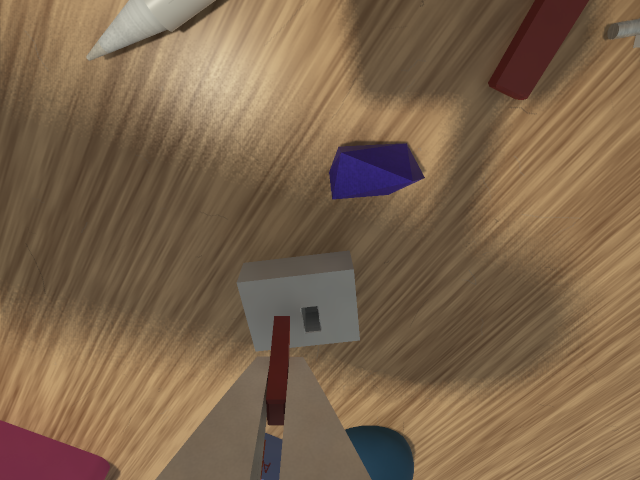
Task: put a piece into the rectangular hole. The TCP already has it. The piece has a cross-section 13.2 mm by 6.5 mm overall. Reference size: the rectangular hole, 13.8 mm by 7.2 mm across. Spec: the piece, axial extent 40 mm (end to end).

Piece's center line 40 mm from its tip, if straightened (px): (273, 410)
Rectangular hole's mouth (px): (311, 320)
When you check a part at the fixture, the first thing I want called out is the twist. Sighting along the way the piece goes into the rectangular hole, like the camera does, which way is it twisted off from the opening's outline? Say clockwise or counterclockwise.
clockwise
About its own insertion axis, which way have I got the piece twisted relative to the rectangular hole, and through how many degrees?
Clockwise, through 9.0 degrees.
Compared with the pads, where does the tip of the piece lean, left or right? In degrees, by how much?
Left, 1.4°
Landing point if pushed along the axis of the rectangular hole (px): (283, 317)
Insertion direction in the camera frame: [-0.02, -0.45, 0.89]
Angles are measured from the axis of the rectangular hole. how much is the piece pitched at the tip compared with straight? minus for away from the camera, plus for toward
+3.0°
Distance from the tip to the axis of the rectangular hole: 12 mm
